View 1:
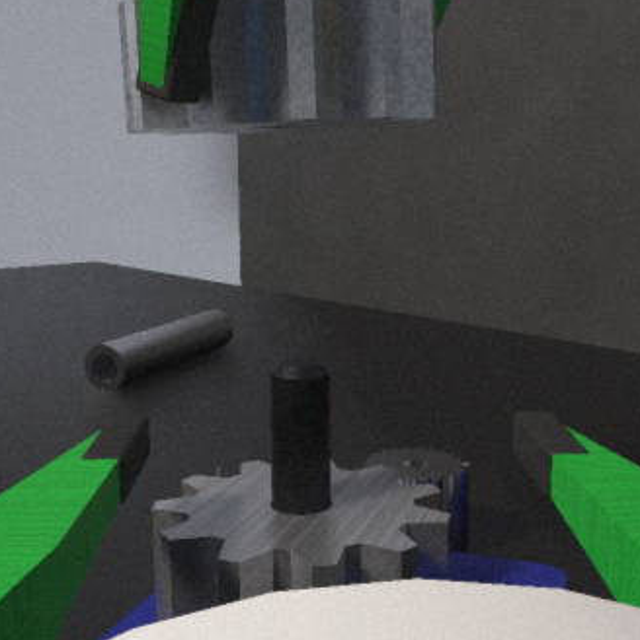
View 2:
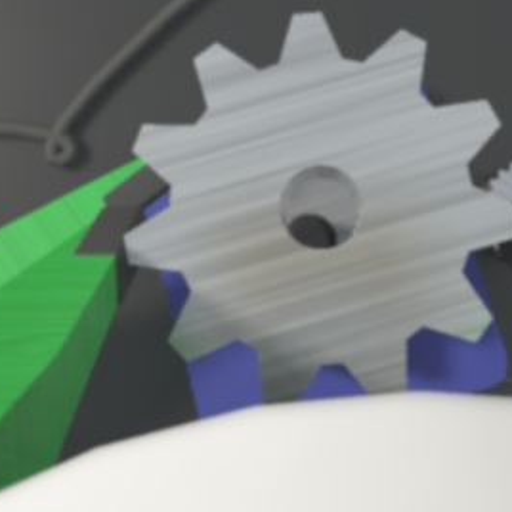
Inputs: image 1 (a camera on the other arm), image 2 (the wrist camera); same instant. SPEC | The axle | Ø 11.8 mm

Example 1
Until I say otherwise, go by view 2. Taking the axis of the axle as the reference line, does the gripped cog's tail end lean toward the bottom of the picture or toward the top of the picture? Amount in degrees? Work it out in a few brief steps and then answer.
Leading end at (321, 215)
20 mm back along its center line: (321, 208)
If it were straight, that would be at (324, 211)
The difference has a component of 3.2 px toward the top of the picture
At about 6.72 px/mm, that's 3.2 / 6.72 = 0.5 mm
Its tail end leans asin(0.5 / 20) = 1° that way, so its leading end points toward the bottom of the picture
Answer: 1° up
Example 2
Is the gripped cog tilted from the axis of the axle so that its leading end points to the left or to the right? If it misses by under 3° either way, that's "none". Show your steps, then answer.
Leading end at (321, 215)
20 mm back along its center line: (321, 208)
If it were straight, that would be at (324, 211)
The difference has a component of 3.7 px to the left
At about 6.65 px/mm, that's 3.7 / 6.65 = 0.6 mm
Its tail end leans asin(0.6 / 20) = 2° that way, so its leading end points to the right
Answer: none
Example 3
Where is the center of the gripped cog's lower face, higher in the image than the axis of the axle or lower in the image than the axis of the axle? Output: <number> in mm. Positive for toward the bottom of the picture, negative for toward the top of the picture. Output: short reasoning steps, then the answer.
Leading end at (321, 215), axle at (310, 241)
Gap along the axis ≈ 45.0 mm
Pushed straight on, it lands at (316, 220)
Its miss has a component of 21.1 px toward the top of the picture
Scale that way ≈ 4.78 px/mm
Offset = 21.1 / 4.78 = 4.4 mm
Answer: -4.4
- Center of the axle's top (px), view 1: (299, 362)
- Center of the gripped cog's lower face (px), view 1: (283, 126)
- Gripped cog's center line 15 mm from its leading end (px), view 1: (279, 45)
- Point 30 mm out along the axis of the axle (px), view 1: (298, 206)
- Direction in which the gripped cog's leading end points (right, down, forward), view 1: [0.04, 0.99, 0.16]
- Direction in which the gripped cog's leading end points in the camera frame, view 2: [0.02, 0.17, 0.99]
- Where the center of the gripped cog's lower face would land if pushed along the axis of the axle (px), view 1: (286, 358)
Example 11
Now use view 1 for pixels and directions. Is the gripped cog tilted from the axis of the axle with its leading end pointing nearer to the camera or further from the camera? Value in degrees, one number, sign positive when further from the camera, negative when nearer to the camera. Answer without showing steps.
0
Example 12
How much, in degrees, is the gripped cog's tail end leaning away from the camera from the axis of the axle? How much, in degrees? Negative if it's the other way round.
0
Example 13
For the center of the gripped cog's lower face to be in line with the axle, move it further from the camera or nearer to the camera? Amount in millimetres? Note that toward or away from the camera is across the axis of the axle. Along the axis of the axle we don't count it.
3.7 mm nearer
